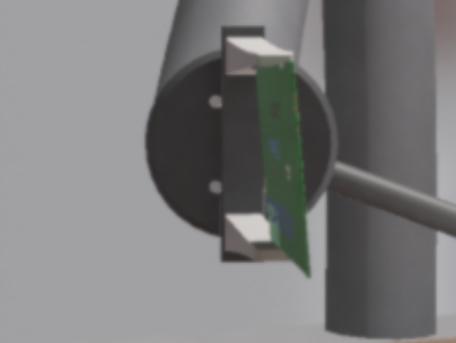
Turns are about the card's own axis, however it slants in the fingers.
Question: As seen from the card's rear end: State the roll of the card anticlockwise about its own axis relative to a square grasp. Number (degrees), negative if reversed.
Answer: -5
